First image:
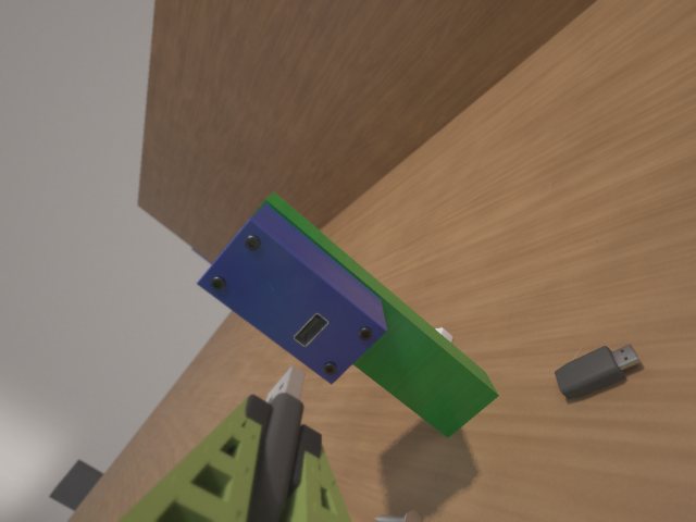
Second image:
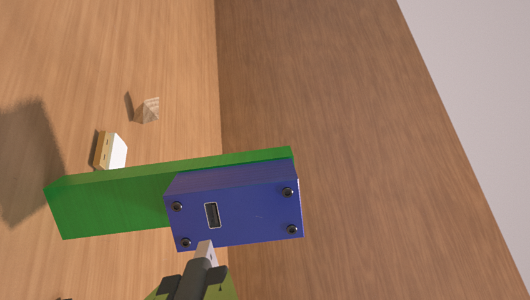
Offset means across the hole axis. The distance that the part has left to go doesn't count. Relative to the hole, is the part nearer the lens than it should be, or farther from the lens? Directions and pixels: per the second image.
Nearer

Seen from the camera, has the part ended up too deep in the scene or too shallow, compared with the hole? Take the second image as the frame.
Too shallow

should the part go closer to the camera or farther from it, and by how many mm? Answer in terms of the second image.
farther from the camera, 3.2 mm

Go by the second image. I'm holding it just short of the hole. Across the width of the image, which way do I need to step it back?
To the left.

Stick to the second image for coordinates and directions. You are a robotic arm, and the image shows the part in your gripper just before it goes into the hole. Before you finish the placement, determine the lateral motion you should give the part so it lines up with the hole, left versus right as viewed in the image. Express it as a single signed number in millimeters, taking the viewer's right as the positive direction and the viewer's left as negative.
-2.5 mm

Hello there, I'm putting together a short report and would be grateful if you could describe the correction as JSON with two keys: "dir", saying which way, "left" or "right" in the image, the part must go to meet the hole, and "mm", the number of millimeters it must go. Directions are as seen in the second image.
{"dir": "left", "mm": 2.5}

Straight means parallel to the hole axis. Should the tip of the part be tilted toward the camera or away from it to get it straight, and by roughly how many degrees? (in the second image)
Toward the camera, 3°

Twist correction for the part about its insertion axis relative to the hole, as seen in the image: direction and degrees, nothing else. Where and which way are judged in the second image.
clockwise 5°

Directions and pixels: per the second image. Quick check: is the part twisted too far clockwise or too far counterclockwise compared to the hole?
counterclockwise

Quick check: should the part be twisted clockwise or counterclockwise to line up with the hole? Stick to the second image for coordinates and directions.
clockwise
